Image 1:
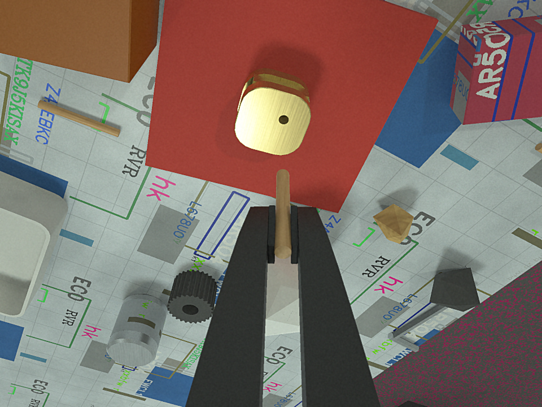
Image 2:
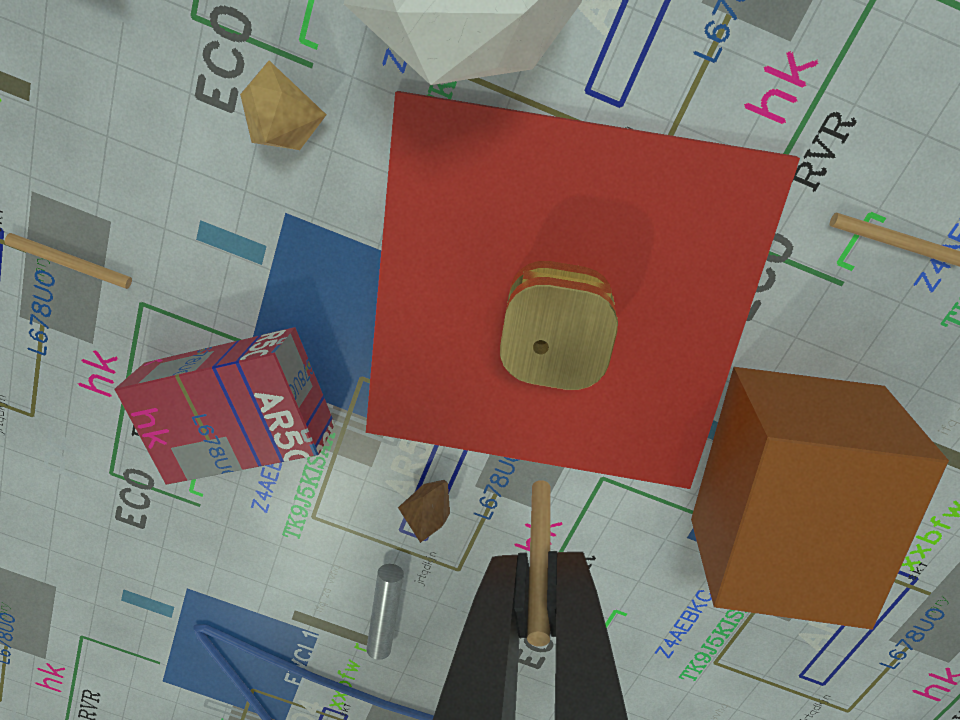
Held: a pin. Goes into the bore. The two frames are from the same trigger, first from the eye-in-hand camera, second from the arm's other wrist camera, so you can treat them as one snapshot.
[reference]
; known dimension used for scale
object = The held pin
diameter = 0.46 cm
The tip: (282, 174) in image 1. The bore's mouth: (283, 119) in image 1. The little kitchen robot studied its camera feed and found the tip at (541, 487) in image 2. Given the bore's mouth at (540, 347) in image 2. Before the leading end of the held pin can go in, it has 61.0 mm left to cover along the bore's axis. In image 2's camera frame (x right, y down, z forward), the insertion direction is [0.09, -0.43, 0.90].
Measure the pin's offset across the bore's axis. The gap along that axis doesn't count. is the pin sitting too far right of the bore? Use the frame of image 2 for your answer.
yes
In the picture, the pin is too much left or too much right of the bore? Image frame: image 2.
Too much right
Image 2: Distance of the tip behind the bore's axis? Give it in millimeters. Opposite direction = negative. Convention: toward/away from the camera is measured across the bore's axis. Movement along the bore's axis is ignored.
10.0
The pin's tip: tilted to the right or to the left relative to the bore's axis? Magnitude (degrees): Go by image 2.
Left, 1°
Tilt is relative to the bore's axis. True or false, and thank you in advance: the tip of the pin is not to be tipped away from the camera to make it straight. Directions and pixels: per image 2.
False
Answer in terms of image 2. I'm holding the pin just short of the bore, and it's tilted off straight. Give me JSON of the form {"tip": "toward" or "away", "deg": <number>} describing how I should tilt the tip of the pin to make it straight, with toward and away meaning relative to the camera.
{"tip": "away", "deg": 7}
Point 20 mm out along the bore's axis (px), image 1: (283, 140)
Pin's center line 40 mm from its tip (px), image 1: (282, 243)
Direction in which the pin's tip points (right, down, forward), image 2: [0.08, -0.54, 0.84]
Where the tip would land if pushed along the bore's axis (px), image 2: (545, 375)
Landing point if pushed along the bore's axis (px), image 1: (283, 100)
